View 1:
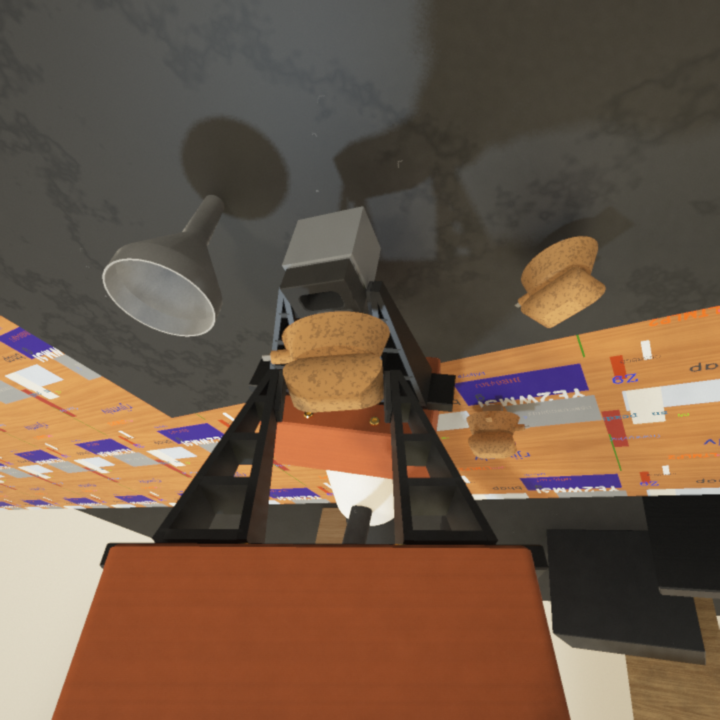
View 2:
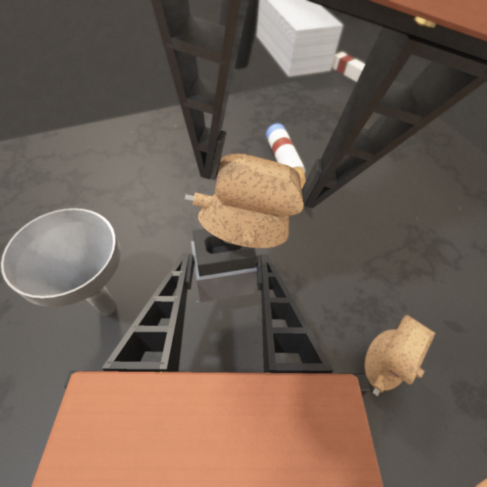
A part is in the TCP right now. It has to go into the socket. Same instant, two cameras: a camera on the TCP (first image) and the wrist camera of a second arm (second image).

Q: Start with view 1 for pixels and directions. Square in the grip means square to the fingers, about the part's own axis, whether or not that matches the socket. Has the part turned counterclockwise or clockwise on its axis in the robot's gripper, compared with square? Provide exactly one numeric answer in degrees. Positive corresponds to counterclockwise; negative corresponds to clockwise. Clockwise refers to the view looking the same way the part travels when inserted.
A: +6

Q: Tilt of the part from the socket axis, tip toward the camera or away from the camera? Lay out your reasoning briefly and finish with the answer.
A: Tip at [336, 317]
30 mm back along its center line: [335, 375]
If it were straight, that would be at [320, 380]
The difference has a component of 7.4 px toward the camera
At about 1.42 px/mm, that's 7.4 / 1.42 = 5.2 mm
Its back end leans asin(5.2 / 30) = 10° that way, so its tip points away from the camera
=> Away

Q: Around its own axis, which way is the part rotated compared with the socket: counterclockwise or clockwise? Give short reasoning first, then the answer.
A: Across its tip, its midline runs from [317, 318] to [354, 315]
Matched to the socket, that would run from [319, 322] to [353, 311]
So it's rolled about 15° clockwise
=> Clockwise

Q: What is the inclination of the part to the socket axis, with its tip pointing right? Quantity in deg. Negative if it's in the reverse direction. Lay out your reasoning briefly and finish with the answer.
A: Tip at [336, 317]
30 mm back along its center line: [335, 375]
If it were straight, that would be at [320, 380]
The difference has a component of 12.7 px right
At about 2.81 px/mm, that's 12.7 / 2.81 = 4.5 mm
Its back end leans asin(4.5 / 30) = 9° that way, so its tip points left
=> -9

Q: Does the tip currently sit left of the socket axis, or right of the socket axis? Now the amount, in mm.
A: 7.1 mm right

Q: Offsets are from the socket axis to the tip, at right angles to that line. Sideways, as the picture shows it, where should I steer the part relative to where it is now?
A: Further left
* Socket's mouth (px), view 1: [321, 302]
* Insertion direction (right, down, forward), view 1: [0.16, -0.83, 0.54]
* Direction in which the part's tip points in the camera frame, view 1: [-0.02, -0.75, 0.66]
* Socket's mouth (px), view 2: [223, 242]
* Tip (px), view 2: [238, 239]
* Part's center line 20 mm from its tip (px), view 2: [250, 209]
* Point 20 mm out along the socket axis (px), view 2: [223, 217]
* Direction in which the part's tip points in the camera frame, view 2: [-0.25, 0.60, 0.76]
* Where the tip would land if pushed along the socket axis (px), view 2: [238, 246]
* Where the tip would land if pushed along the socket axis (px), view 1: [338, 305]

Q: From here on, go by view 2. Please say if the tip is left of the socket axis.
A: No

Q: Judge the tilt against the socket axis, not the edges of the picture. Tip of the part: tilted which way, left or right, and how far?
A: 12° to the left
